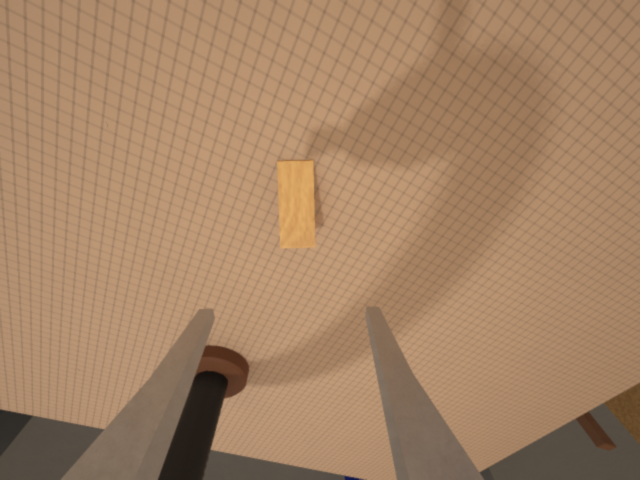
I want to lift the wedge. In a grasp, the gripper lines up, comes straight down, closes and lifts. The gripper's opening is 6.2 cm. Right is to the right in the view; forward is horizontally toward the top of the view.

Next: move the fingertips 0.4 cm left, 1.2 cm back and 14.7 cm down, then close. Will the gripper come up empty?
No

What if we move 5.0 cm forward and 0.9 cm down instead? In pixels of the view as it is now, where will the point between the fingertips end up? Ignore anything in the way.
[284, 186]

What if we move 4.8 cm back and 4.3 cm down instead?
[299, 317]
